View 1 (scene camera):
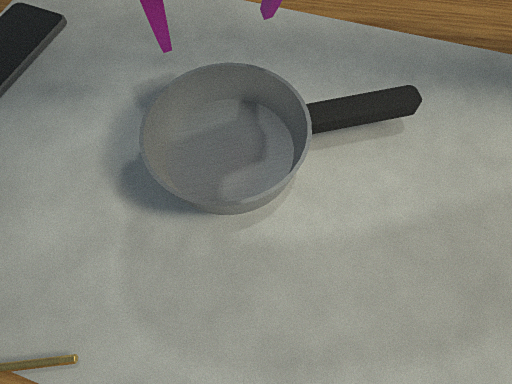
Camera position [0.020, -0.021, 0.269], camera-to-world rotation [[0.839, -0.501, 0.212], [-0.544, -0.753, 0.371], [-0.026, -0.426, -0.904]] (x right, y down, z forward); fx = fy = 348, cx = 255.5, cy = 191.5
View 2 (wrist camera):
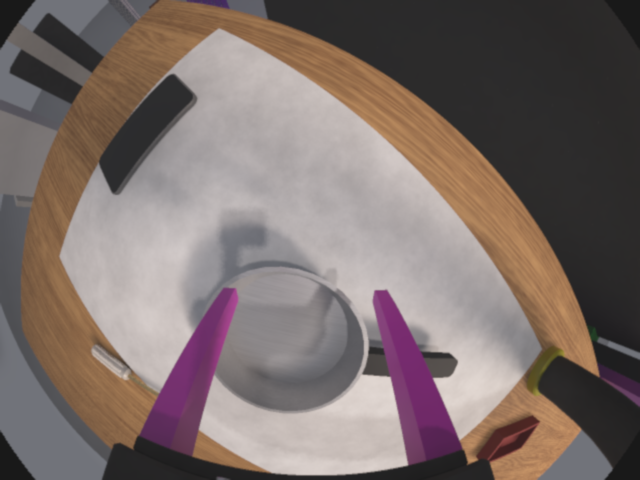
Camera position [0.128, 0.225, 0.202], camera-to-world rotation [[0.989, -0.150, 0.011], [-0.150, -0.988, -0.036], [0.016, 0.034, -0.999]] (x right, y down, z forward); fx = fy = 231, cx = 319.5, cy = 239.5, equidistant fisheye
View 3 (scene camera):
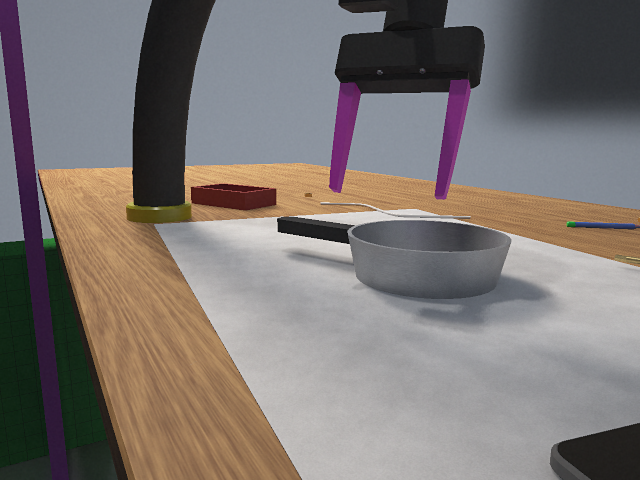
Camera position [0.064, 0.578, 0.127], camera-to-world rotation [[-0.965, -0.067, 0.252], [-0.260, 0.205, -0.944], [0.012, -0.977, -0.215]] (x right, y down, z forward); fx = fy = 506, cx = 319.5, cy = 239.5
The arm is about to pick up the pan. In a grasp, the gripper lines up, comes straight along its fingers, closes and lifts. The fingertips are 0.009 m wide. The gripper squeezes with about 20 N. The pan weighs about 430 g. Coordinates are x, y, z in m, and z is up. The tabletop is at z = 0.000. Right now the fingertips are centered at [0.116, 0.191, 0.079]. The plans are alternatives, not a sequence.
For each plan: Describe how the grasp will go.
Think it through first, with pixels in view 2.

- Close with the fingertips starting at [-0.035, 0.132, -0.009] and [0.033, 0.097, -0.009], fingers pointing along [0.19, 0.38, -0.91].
Open fingertips: [184, 337] and [247, 364]
Their height above the table: -0.009 m
Way in: a finger hits the table at [248, 375].
Answer: A finger hits the table on the way in.

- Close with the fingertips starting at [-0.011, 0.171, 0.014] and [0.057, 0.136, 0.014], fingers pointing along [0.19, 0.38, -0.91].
Open fingertips: [181, 309] and [254, 341]
Their height above the table: 0.014 m
Way in: clear.
The fingers overlap it by 0.029 m from their tips.
Width at the pads: 0.009 m
Once gripped, the pads press on it about 20° from head-on.
Weight: about 430 g
Center of mass: [292, 340]
That's more twist than the pads can resist.
Answer: It swings in the fingers, since they grip too far from its center of mass.
